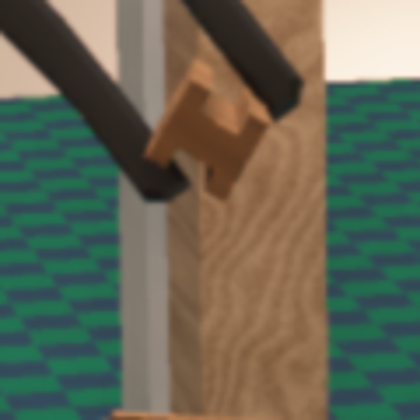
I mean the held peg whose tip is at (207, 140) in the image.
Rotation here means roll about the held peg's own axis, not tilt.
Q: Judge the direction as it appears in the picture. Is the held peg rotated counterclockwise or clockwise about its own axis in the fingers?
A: Counterclockwise
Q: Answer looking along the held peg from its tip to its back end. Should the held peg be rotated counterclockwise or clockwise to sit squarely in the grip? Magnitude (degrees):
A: Clockwise, 23°
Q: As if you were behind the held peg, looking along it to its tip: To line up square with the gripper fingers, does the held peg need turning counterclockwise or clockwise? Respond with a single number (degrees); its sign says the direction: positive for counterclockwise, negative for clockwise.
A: 23
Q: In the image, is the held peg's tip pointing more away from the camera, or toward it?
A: Toward
